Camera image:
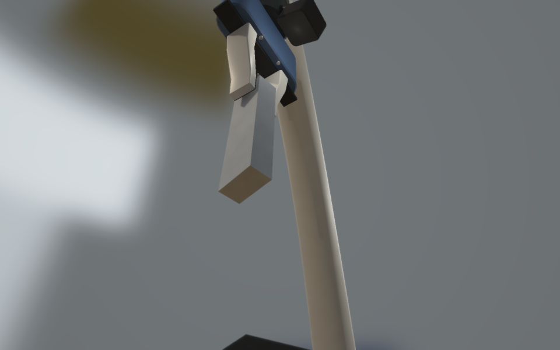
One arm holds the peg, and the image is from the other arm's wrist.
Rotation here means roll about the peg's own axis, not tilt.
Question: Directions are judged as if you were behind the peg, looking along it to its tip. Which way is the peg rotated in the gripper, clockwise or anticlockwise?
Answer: clockwise
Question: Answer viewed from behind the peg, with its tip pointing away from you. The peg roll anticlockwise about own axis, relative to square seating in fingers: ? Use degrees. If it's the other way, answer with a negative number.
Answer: -14
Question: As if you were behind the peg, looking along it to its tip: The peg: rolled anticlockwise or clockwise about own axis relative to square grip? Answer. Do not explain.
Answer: clockwise
